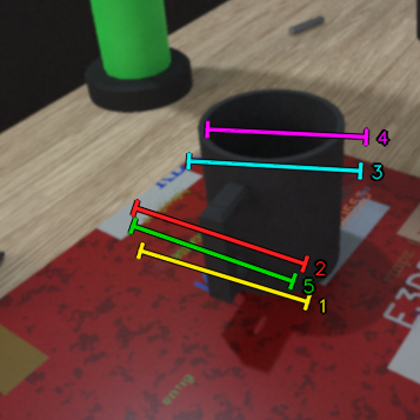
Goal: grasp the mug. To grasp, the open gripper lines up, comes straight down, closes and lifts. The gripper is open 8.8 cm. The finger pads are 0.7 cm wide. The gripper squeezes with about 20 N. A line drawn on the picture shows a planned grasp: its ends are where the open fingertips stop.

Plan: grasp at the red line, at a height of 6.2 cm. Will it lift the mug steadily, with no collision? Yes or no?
Yes
